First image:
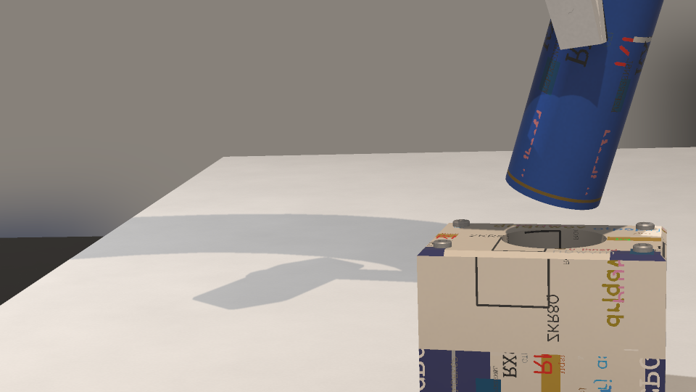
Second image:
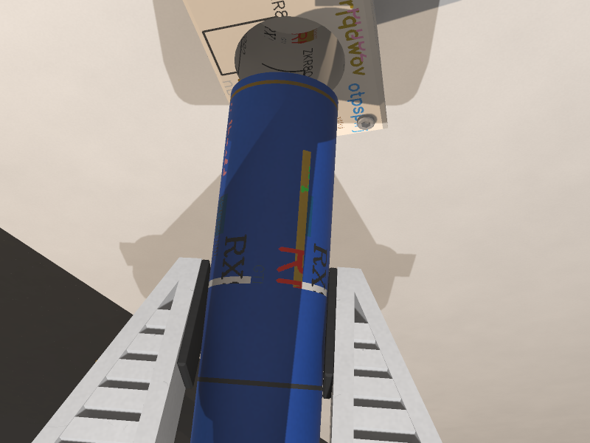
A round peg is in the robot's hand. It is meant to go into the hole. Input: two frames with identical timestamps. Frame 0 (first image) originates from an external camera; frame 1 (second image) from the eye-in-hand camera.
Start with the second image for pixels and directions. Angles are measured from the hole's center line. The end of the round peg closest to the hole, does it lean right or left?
It leans right.
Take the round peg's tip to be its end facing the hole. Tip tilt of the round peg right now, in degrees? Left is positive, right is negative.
-3°
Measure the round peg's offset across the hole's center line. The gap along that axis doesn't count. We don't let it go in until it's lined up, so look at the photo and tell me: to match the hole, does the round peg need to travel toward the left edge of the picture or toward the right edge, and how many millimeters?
Toward the right edge, 0.9 mm
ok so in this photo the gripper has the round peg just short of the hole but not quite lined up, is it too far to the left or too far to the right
too far to the left
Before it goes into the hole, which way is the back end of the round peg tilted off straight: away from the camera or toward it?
The back end is tilted 18° away from the camera.
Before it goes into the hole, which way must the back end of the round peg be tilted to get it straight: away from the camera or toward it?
The back end must be tilted 18° toward the camera.
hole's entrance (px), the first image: x=553, y=238
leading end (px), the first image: x=552, y=190
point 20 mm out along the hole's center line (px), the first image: x=553, y=160
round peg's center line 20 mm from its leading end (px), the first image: x=574, y=115
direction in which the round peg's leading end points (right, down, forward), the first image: [-0.22, 0.91, 0.34]
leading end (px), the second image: x=284, y=101
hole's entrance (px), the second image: x=289, y=64
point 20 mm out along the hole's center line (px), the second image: x=287, y=124
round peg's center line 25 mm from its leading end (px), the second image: x=275, y=205
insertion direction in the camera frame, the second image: [0.02, -0.82, 0.57]
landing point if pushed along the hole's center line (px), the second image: x=285, y=64
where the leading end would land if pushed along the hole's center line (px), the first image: x=552, y=238
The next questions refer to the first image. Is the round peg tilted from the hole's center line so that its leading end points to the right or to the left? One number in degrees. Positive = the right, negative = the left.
-16
